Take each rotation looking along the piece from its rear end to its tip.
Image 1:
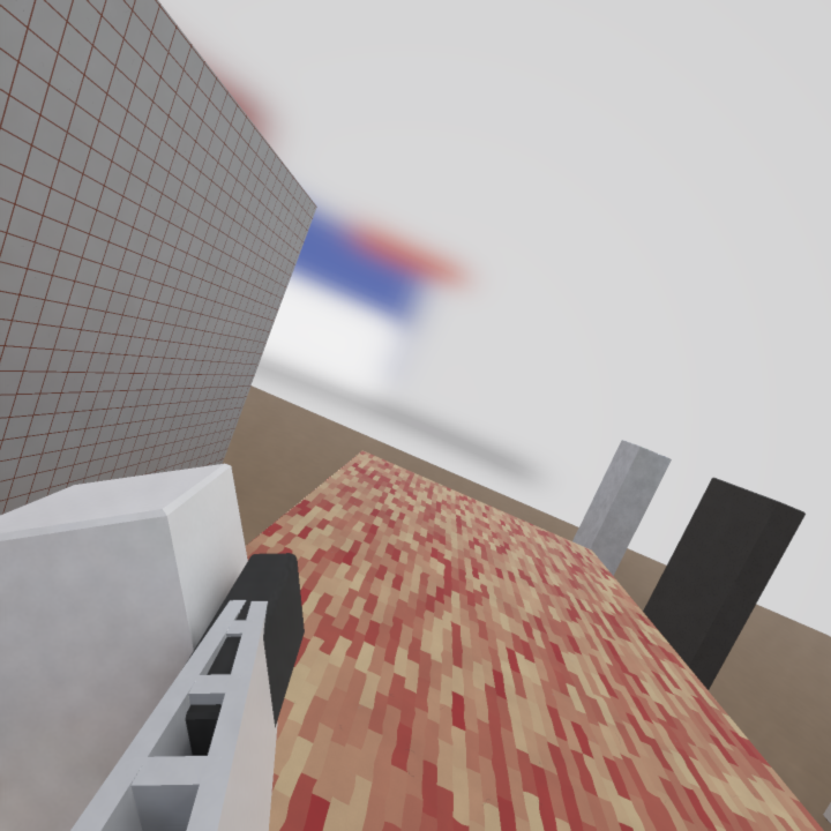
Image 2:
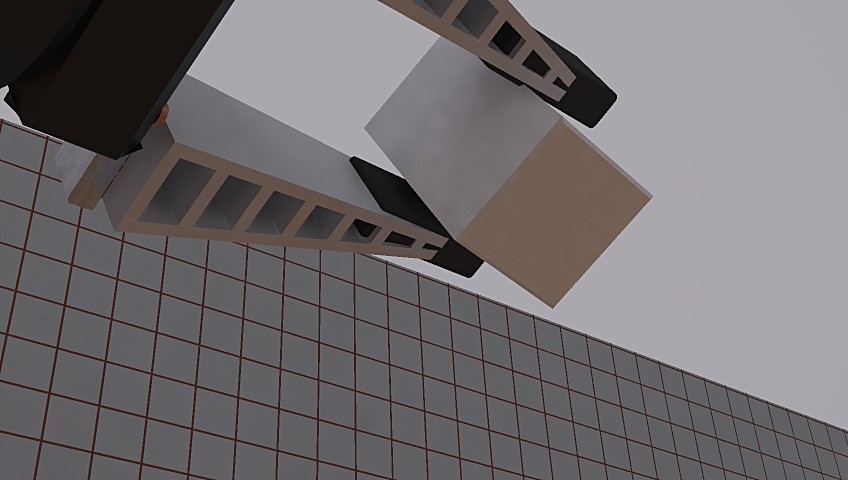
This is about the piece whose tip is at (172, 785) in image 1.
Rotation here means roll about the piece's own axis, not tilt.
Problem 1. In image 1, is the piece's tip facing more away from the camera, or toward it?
away
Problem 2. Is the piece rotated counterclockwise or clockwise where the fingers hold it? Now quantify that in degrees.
counterclockwise, 7°
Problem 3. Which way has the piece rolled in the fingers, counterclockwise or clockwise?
counterclockwise
